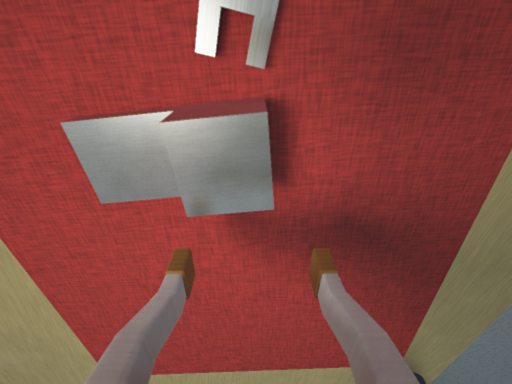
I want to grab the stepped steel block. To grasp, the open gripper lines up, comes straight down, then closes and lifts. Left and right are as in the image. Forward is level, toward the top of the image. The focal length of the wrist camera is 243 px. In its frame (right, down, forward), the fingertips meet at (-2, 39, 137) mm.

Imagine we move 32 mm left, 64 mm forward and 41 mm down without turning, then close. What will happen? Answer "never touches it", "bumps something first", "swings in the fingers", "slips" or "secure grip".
bumps something first
